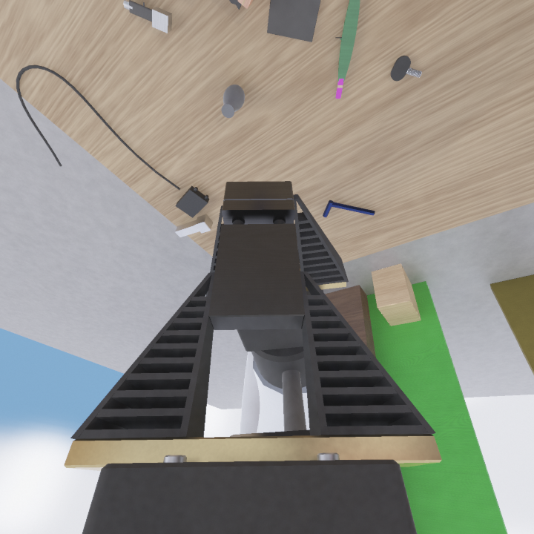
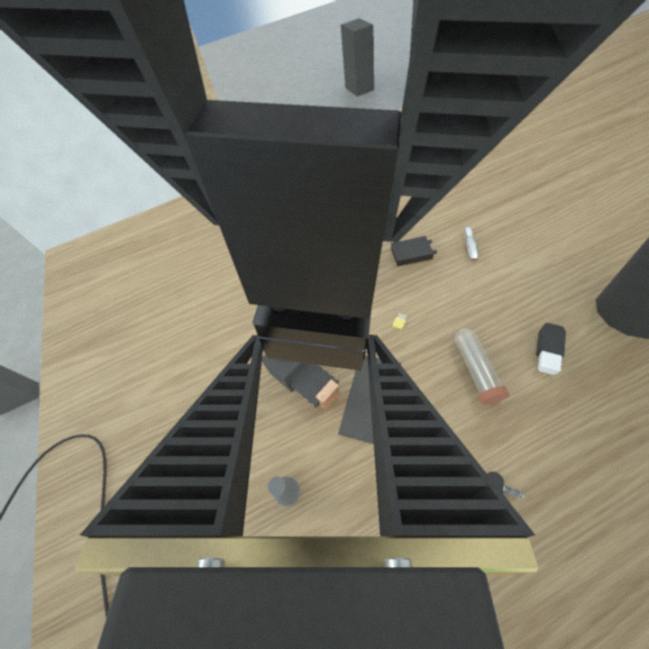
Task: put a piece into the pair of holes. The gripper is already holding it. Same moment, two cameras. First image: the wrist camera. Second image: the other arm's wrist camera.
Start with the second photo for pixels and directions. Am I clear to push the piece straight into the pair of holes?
Yes. It's lined up and straight, so push it straight in.
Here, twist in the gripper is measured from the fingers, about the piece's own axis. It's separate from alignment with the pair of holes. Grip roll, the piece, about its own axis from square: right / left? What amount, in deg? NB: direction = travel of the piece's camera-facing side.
0 deg
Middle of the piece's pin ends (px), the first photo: [258, 223]
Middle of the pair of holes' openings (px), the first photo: [258, 221]
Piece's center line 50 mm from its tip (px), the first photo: [257, 312]
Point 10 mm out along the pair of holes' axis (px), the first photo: [258, 235]
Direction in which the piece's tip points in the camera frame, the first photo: [-0.01, -0.78, 0.63]
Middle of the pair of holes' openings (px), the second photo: [313, 310]
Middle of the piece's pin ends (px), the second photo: [313, 308]
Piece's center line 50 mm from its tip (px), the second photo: [297, 148]
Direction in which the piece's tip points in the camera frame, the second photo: [0.02, 0.53, 0.85]
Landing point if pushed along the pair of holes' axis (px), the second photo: [313, 310]
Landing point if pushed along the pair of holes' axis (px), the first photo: [258, 221]
